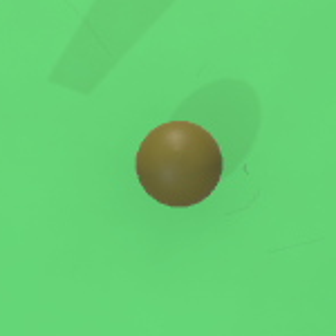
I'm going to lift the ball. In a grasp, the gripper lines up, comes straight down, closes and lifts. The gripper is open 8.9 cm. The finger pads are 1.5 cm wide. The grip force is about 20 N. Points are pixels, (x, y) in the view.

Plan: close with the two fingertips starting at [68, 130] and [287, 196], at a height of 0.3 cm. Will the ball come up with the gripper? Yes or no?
Yes
